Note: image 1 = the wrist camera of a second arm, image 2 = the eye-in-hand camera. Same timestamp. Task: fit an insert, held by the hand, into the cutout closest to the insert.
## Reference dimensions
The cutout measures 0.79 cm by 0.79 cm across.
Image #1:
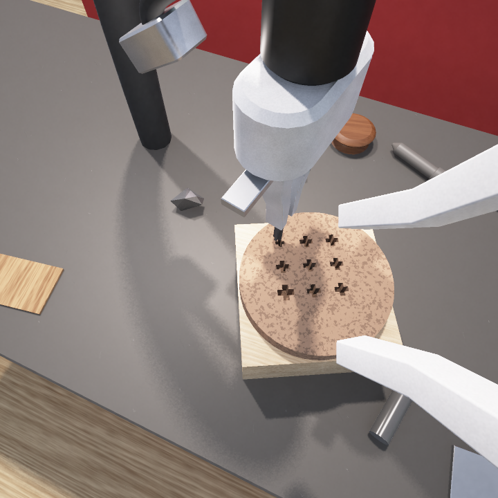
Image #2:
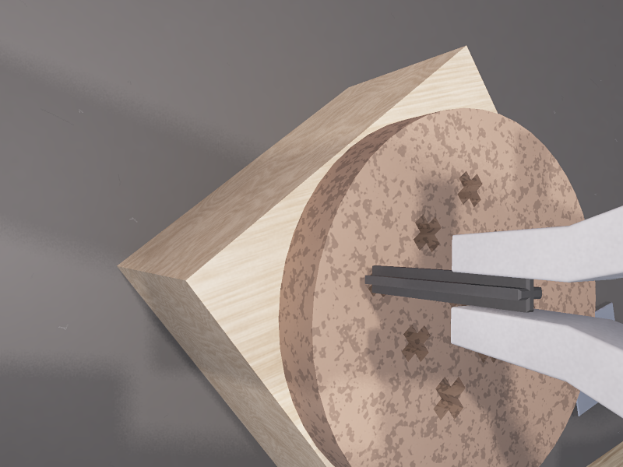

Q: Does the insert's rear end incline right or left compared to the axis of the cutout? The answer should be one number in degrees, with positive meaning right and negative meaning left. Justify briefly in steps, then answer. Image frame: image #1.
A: Tip at [277, 237]
10 mm back along its center line: [278, 231]
If it were straight, that would be at [278, 232]
The difference has a component of 0.0 px left
At about 1.2 px/mm, that's 0.0 / 1.2 = 0.0 mm
Its rear end leans asin(0.0 / 10) = 0° that way
=> 0
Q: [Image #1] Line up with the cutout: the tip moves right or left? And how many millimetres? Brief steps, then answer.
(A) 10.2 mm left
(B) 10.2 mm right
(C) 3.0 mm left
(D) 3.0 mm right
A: Tip at [277, 237], cutout at [279, 242]
Gap along the axis ≈ 2.4 mm
Pushed straight in, it lands at [277, 239]
Its miss has a component of 3.5 px left
Scale that way ≈ 1.16 px/mm
Offset = 3.5 / 1.16 = 3.0 mm
=> D
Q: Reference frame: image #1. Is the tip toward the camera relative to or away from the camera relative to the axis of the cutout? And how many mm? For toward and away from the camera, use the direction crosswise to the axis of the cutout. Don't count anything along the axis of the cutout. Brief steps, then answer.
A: Image #1: tip at [277, 237], cutout at [279, 242]
Image #2: tip at [374, 278], cutout at [379, 283]
Let g be the gap along the axis, d the offset away from image #1's camera, and s the offset to the right in image #1
s ≈ -3.0 mm
In image #1 it looks 3.7 mm out along the axis: 0.48 g + 0.87 d + 0.01 s = 3.7
In image #2 it looks -1.6 mm out along the axis: 0.64 g - 0.39 d + 0.66 s = -1.6
Solving: g = 2.4 mm, d = 3.0 mm
=> 3.0 mm away
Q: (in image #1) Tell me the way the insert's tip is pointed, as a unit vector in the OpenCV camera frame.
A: [-0.01, 0.47, 0.88]
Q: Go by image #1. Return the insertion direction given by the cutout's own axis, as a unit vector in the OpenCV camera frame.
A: [-0.01, 0.46, 0.89]
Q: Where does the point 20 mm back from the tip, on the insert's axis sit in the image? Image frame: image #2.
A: [426, 283]
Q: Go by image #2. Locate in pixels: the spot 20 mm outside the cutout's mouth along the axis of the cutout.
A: [431, 289]
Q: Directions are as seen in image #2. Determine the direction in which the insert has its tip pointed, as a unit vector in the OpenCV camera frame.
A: [-0.53, 0.01, 0.85]
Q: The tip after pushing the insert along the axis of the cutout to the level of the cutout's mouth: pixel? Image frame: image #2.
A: [368, 278]
